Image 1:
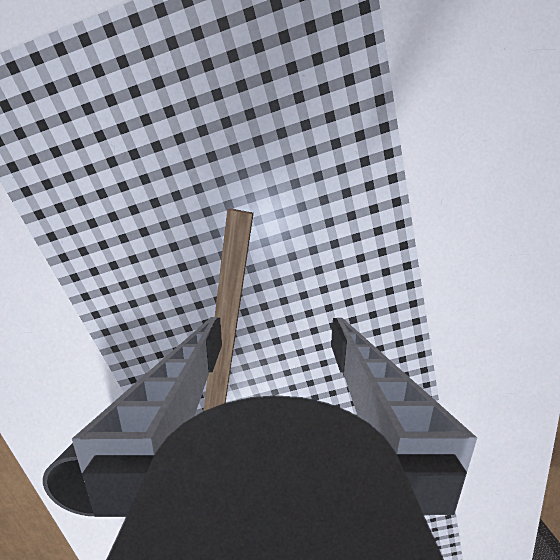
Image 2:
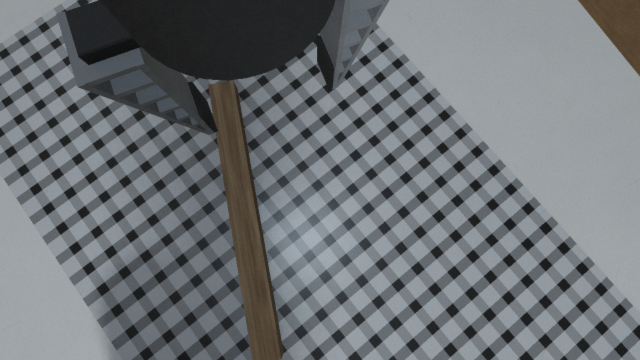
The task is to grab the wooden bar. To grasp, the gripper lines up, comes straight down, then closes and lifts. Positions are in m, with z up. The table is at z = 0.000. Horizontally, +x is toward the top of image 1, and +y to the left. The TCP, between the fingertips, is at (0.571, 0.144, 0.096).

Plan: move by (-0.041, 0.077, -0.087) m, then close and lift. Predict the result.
A finger hits the wooden bar on the way in.
